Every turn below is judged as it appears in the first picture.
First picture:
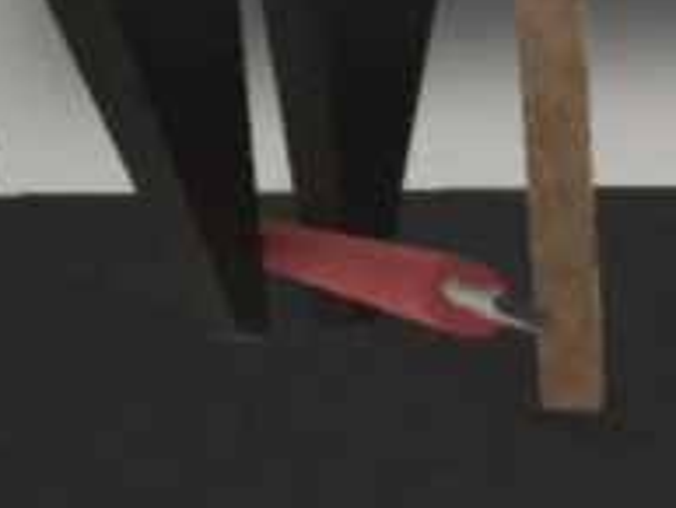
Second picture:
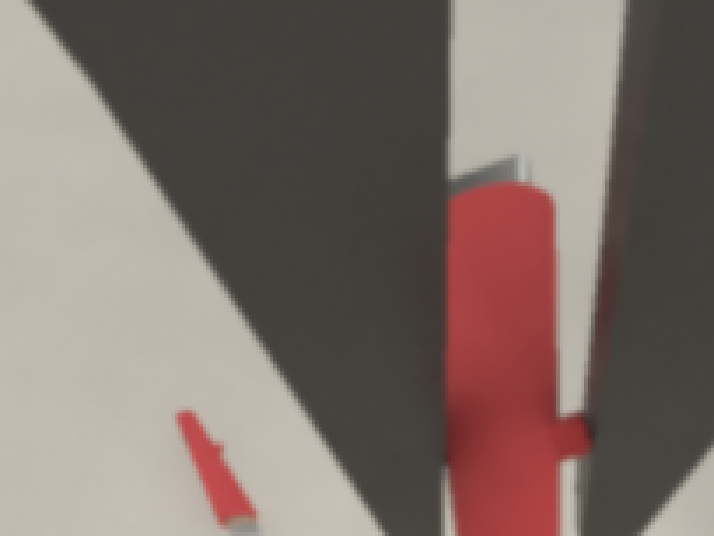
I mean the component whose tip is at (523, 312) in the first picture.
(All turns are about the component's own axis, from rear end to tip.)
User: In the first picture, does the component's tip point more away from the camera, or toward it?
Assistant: Toward

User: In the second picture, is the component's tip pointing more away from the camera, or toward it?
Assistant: Away

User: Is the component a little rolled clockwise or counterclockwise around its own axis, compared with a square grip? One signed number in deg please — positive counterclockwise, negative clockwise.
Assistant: -21.3

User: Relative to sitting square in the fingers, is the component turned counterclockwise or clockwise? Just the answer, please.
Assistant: Clockwise
